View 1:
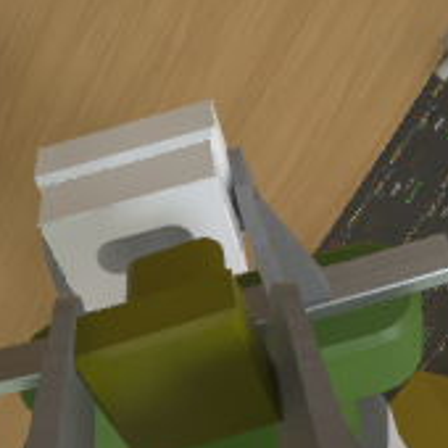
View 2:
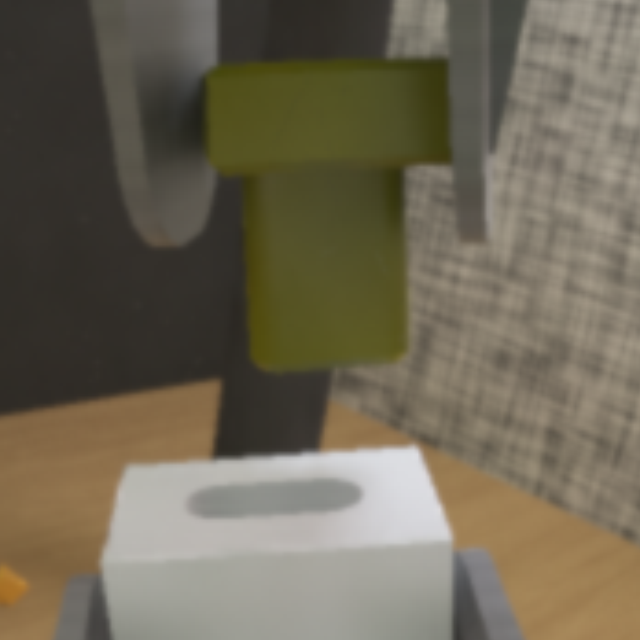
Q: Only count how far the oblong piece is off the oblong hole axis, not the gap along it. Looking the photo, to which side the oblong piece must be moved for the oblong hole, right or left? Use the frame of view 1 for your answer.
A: Left
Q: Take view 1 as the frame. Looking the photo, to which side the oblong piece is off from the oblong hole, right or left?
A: Right
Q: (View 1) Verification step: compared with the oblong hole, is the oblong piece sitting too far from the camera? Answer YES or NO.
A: NO
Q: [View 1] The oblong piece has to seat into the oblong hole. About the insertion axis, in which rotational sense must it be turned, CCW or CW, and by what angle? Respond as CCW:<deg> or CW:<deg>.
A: CW:4
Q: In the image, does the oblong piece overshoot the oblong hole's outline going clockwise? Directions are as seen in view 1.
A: No.
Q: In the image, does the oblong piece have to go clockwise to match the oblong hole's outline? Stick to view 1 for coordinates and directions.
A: Yes.
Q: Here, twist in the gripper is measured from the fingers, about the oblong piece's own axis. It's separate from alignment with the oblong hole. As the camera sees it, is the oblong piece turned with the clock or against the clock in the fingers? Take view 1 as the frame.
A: against
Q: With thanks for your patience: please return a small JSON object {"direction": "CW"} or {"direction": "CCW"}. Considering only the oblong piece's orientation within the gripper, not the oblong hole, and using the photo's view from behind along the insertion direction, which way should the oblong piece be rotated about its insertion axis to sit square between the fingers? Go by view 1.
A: {"direction": "CW"}
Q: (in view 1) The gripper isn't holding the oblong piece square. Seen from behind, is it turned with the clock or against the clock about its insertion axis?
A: It's turned against the clock.
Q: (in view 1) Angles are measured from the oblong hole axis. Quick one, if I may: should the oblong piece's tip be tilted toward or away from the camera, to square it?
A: Toward
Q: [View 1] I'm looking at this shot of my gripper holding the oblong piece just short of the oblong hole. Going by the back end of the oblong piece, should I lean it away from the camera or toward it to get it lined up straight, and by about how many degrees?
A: Away from the camera, 3°
